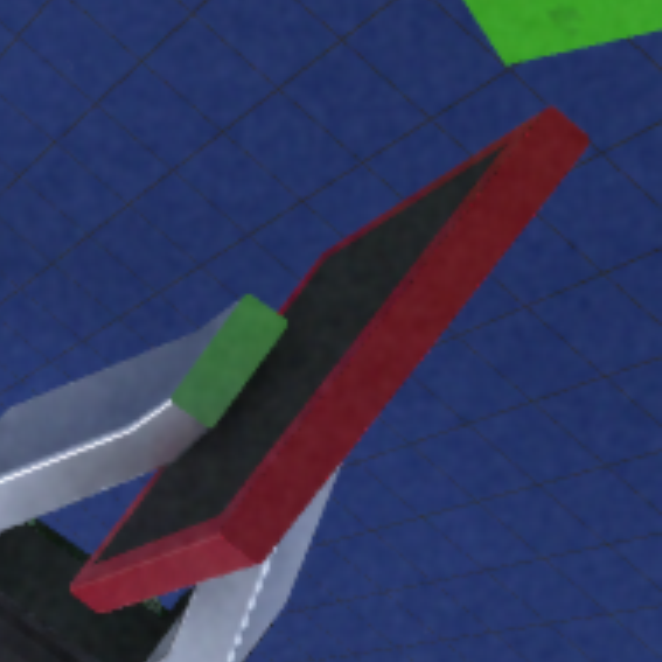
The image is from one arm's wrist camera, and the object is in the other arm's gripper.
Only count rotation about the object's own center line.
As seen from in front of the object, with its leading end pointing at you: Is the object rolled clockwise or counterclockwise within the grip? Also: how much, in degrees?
Clockwise, 1 degree

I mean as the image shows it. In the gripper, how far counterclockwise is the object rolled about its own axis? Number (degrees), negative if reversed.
-1

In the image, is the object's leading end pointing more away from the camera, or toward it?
Toward

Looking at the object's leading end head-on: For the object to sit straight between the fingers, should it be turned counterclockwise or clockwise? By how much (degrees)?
Counterclockwise, 1 degree
